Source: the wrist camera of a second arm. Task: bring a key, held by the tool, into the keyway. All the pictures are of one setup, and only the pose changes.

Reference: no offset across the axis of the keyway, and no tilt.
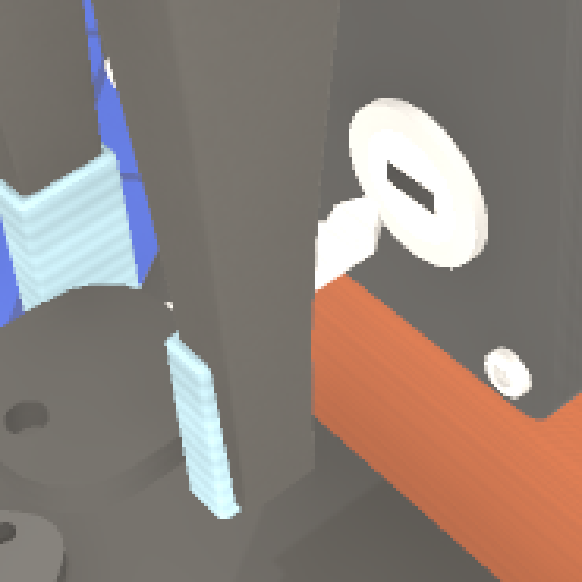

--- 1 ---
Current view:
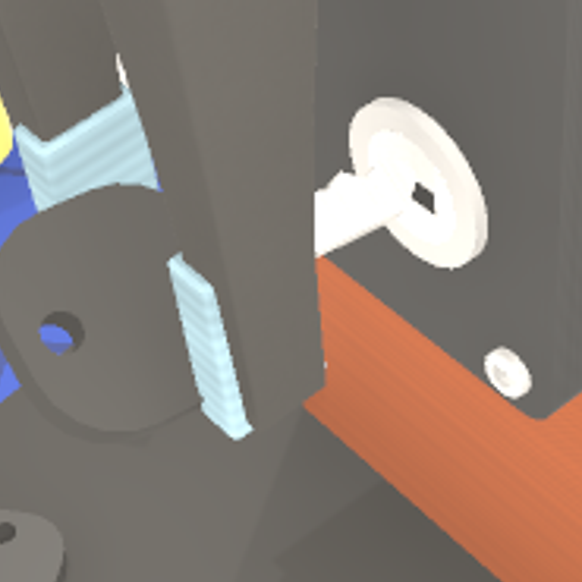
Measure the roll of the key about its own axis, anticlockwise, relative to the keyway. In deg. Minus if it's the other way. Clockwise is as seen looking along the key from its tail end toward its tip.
-31.8
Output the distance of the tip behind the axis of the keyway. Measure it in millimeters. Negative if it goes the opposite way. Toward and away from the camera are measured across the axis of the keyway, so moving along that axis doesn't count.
-1.5
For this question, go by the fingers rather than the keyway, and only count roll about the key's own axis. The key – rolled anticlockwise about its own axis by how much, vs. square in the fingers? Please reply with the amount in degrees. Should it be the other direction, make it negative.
-31.9
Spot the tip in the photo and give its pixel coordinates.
(406,173)
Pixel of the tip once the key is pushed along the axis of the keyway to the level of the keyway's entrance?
(409,172)
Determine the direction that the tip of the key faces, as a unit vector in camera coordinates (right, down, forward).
[0.80, -0.35, 0.48]

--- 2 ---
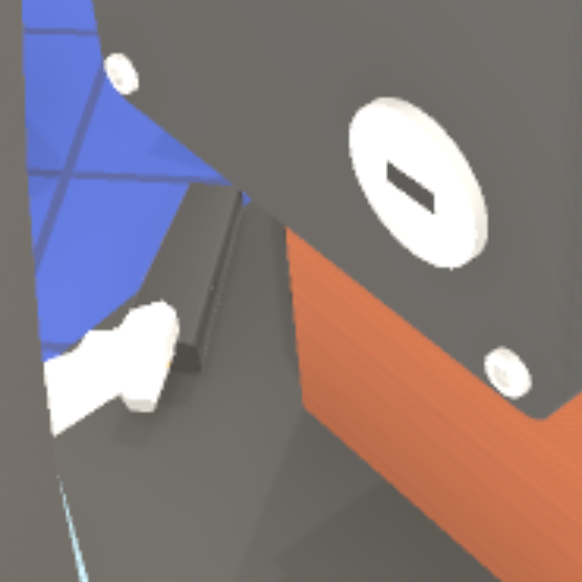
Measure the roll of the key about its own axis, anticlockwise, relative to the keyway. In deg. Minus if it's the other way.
0.0
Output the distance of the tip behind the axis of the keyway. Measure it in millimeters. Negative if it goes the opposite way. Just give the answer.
+1.8
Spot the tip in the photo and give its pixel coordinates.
(171,315)
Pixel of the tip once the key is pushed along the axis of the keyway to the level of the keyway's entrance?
(392,175)
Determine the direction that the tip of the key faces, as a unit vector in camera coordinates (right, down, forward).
[0.79, -0.48, 0.39]

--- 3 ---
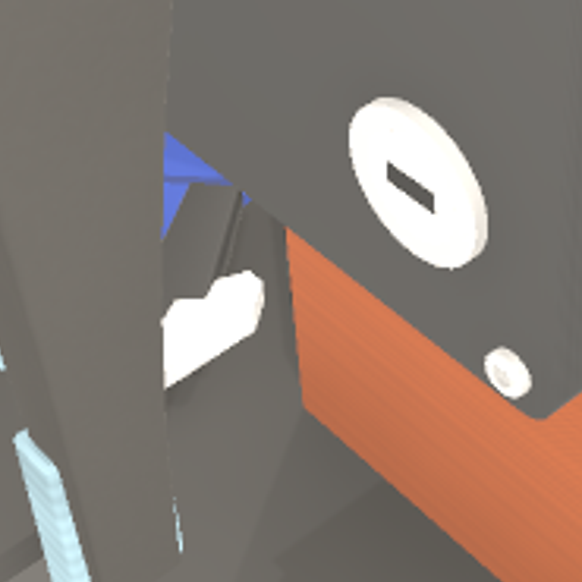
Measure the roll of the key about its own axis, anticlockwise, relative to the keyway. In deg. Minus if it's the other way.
0.0
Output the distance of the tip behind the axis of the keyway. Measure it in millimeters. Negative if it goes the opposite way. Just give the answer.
-0.1
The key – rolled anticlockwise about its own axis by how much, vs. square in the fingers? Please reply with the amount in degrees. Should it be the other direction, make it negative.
0.0
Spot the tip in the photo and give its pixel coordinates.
(256,285)
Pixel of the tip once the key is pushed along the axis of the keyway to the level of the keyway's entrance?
(411,187)
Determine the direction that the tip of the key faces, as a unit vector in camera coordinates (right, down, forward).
[0.79, -0.46, 0.41]

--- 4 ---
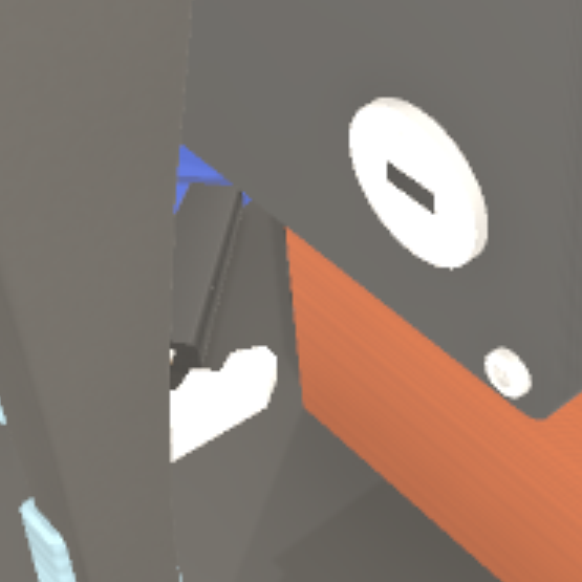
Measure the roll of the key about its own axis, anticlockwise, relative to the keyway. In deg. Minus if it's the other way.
-4.3
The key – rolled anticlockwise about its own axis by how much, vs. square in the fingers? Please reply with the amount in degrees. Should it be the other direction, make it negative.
-4.4
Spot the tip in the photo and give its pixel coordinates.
(271,361)
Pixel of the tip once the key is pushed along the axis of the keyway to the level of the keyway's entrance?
(438,249)
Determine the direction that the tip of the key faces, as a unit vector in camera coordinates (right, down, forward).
[0.81, -0.41, 0.41]

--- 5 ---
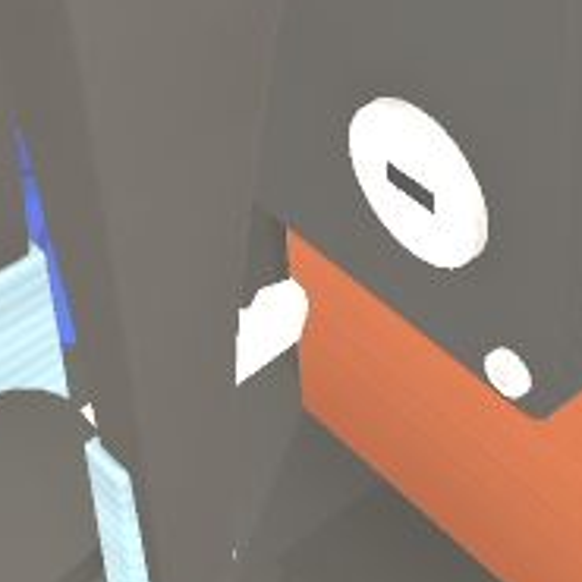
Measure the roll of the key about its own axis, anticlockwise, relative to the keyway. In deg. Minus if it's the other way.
0.0
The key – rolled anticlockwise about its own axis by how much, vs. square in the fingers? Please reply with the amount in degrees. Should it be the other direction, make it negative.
+0.4
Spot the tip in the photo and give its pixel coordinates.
(300,292)
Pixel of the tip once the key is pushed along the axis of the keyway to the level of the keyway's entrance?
(426,211)
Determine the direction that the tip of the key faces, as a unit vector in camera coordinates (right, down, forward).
[0.79, -0.54, 0.27]

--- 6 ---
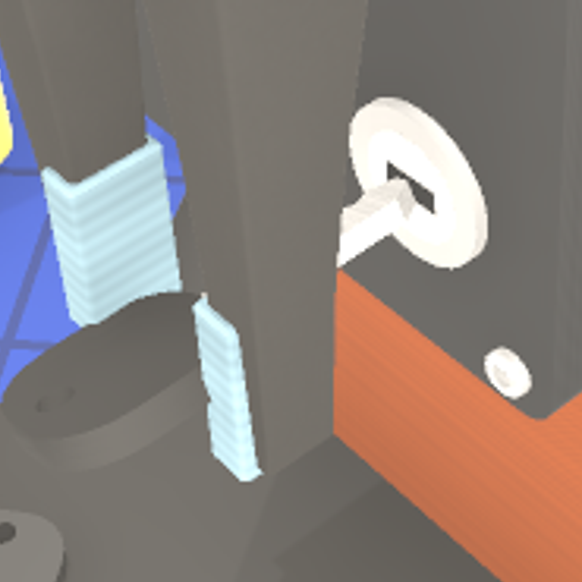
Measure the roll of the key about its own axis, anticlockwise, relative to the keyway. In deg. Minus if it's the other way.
+26.4
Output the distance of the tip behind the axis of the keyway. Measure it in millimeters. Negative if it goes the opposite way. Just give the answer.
0.0
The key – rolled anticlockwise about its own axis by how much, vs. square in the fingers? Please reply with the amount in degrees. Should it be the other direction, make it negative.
+26.5
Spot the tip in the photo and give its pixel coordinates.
(406,190)
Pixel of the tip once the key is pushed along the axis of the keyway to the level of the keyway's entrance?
(410,187)
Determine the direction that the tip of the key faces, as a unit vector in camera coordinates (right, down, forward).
[0.81, -0.50, 0.32]

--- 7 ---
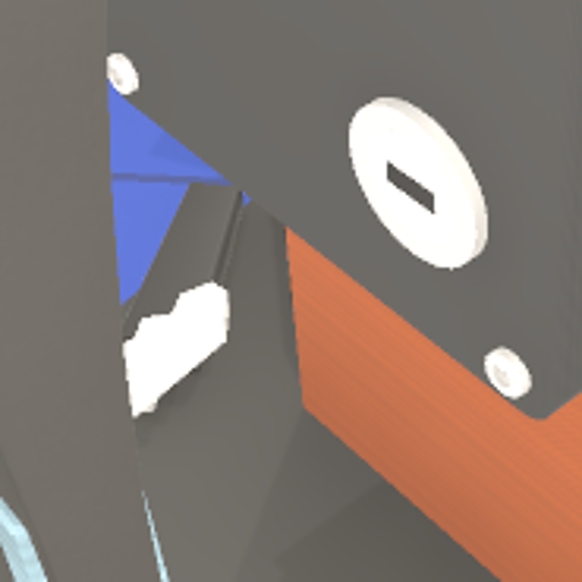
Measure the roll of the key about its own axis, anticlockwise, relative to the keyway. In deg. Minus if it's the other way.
+1.0
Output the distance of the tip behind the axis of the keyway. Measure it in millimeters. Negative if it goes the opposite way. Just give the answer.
-1.1
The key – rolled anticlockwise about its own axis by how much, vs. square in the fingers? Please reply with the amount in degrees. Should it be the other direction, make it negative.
+0.2
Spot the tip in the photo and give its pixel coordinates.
(220,296)
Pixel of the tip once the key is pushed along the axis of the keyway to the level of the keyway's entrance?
(409,176)
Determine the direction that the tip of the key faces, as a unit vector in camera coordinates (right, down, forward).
[0.69, -0.51, 0.51]
